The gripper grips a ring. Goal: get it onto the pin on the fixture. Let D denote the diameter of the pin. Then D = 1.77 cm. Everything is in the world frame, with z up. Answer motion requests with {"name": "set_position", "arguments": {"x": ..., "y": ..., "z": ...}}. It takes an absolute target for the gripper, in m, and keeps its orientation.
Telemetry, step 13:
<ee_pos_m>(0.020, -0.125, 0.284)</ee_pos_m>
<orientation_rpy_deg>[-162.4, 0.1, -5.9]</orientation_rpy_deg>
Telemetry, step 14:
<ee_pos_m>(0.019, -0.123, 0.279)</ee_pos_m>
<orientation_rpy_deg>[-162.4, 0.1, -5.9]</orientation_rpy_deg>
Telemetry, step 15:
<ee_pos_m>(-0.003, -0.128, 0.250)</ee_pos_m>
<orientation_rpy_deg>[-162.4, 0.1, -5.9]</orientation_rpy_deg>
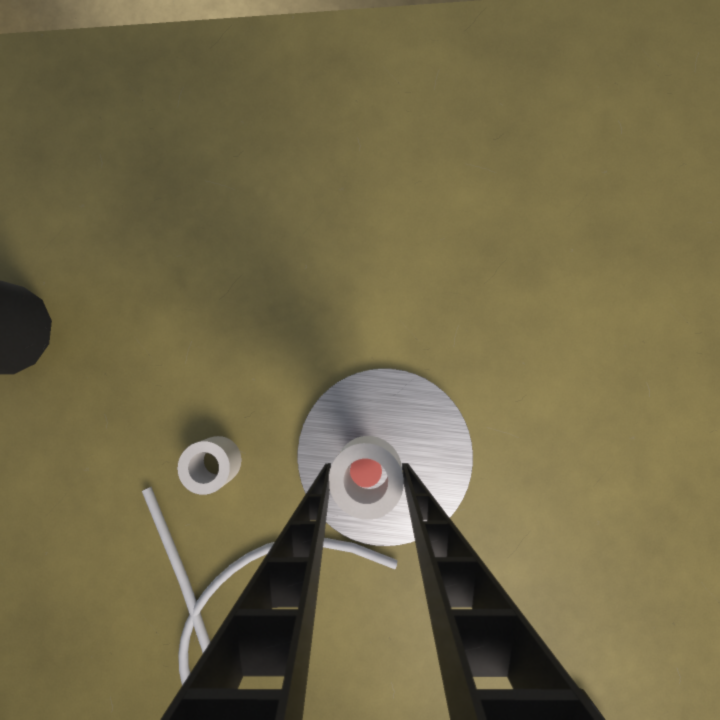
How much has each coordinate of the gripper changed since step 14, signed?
(-0.022, -0.005, -0.029)

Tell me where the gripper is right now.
(-0.003, -0.128, 0.250)

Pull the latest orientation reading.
[-162.4, 0.1, -5.9]

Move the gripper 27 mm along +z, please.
{"name": "set_position", "arguments": {"x": -0.003, "y": -0.128, "z": 0.277}}
